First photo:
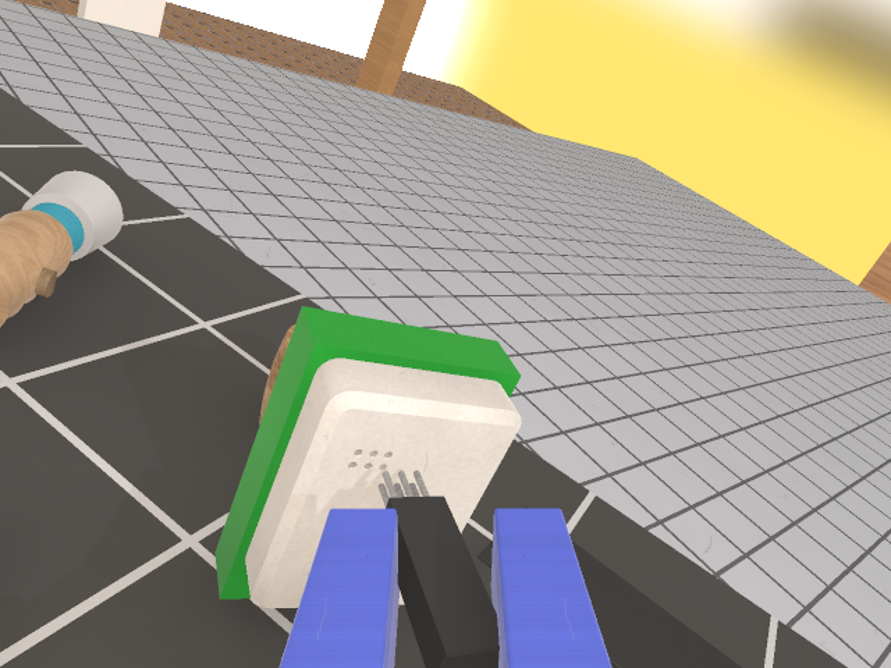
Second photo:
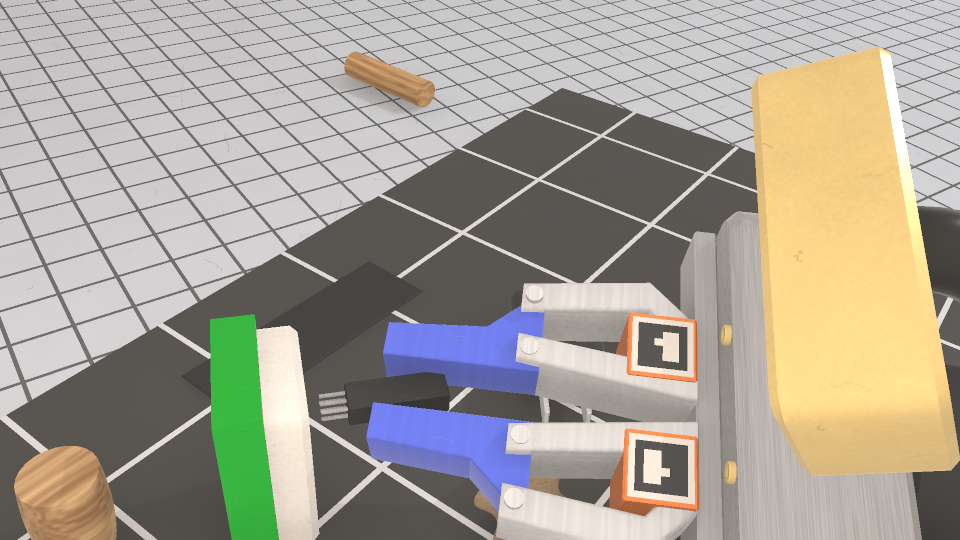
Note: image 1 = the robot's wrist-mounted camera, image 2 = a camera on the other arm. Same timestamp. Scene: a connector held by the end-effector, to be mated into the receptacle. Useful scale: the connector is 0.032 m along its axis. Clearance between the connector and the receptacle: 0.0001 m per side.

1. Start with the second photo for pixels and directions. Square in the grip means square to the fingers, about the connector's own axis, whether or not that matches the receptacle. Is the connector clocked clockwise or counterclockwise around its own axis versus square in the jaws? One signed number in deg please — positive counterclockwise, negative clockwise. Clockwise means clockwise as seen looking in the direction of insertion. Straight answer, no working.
-18

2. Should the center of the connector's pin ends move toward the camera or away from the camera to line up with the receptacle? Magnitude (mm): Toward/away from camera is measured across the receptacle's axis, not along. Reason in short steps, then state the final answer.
The second photo: tip at [320, 407], receptacle at [308, 420]
The first photo: tip at [398, 479], receptacle at [370, 460]
Let g be the gap along the axis, d the offset away from the second photo's camera, and s the offset downward in the second photo
s ≈ -2.5 mm
In the second photo it looks 3.2 mm out along the axis: 1.0 g - 0.02 d = 3.2
In the first photo it looks 4.2 mm out along the axis: 0.72 g + 0.68 d + 0.13 s = 4.2
Solving: g = 3.3 mm, d = 3.2 mm
=> toward, 3.2 mm

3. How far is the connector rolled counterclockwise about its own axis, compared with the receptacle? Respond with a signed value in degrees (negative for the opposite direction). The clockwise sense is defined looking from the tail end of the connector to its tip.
6
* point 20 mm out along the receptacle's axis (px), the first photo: [407, 563]
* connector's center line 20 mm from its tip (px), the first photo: [440, 586]
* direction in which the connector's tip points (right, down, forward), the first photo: [-0.33, -0.55, 0.77]
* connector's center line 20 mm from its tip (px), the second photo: [400, 396]
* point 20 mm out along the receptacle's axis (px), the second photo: [390, 408]
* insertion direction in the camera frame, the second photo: [-0.97, 0.11, -0.23]
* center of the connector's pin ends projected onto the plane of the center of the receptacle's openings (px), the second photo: [306, 409]
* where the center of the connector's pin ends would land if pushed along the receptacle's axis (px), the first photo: [393, 464]

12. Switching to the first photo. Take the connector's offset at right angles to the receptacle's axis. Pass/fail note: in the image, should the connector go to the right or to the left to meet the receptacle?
To the left

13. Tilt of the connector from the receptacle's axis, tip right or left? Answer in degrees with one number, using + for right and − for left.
0
